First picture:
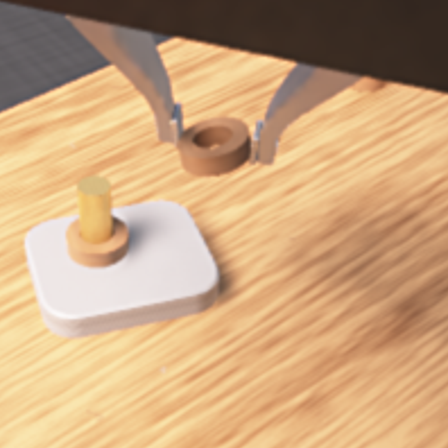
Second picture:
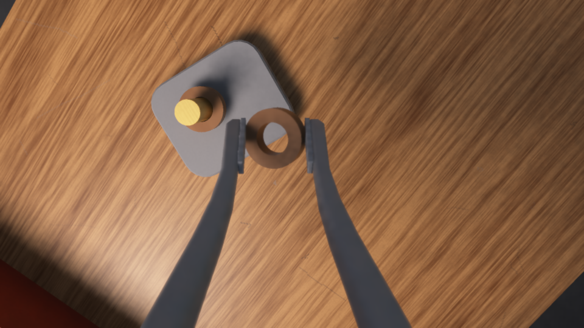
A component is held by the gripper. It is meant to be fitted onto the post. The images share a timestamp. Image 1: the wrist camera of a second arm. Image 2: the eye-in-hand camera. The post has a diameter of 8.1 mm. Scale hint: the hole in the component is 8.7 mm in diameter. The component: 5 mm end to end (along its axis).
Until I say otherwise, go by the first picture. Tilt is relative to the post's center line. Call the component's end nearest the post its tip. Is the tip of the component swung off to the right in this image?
Yes.
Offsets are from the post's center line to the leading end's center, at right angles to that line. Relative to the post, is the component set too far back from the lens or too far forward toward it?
Too far forward toward the lens, 12 mm.
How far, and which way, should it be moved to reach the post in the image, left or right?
28 mm left
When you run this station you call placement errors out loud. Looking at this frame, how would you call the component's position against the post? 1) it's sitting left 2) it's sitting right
2
